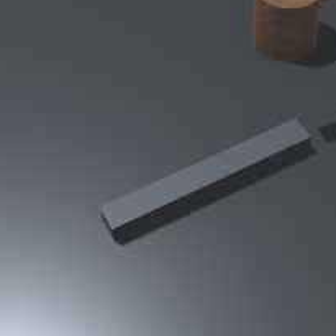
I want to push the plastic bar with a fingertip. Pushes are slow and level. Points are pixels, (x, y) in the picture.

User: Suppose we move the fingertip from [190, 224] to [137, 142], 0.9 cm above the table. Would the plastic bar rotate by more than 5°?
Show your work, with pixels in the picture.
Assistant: In the picture, it goes mostly up.
The center of mass is at [208, 177].
The push's line passes left of the center of mass.
Pushing up, left of the center of mass, turns it clockwise.
Answer: Yes
